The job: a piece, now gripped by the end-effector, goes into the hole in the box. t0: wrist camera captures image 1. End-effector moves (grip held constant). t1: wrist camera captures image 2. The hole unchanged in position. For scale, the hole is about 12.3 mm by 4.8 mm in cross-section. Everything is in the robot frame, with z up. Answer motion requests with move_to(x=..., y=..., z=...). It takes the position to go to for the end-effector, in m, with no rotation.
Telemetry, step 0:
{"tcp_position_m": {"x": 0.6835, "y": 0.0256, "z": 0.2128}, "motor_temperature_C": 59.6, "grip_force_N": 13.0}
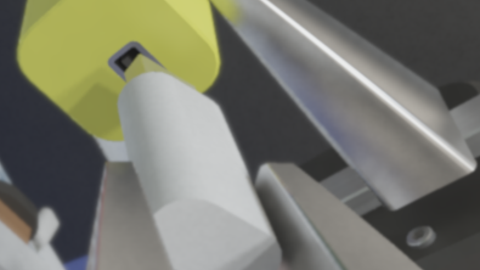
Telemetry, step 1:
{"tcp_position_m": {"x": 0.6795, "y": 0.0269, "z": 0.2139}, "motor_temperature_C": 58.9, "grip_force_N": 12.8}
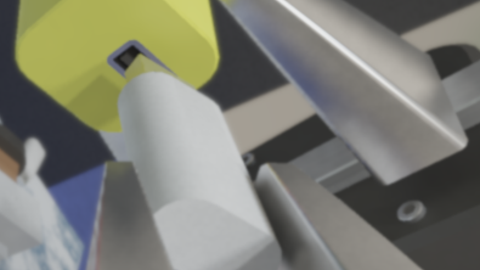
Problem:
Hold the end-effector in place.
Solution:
move_to(x=0.6795, y=0.0269, z=0.2139)
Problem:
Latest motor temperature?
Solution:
58.9 C
